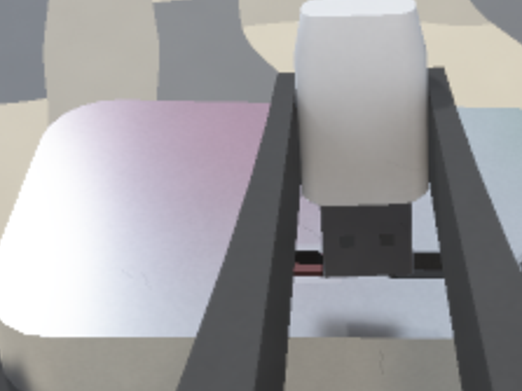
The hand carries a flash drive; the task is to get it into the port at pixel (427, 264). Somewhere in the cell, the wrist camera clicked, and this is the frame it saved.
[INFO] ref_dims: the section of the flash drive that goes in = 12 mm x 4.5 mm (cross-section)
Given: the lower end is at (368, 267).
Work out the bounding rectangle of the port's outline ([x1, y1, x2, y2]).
[383, 251, 472, 278]
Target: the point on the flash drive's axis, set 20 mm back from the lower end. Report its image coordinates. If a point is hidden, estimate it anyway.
(363, 135)
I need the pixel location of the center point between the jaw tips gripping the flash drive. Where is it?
(362, 112)
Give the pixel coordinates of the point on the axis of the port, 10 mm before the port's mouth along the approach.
(434, 214)
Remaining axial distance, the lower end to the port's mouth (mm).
6.8 mm
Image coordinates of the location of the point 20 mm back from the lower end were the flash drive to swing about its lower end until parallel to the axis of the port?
(378, 154)
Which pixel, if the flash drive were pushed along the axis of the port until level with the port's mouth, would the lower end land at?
(364, 301)
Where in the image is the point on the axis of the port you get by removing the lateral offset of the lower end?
(432, 231)
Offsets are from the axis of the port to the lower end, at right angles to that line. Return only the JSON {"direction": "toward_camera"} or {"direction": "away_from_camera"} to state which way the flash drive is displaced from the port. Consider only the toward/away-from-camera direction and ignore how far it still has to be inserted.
{"direction": "toward_camera"}
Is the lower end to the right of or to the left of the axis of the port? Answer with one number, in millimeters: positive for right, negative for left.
-8.3
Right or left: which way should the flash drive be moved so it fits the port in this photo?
right
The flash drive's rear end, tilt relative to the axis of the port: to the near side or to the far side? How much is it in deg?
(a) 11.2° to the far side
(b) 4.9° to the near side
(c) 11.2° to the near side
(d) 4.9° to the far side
a
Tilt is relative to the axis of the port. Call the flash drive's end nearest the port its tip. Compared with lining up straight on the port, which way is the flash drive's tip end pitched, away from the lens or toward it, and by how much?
Toward the lens, 11.2°
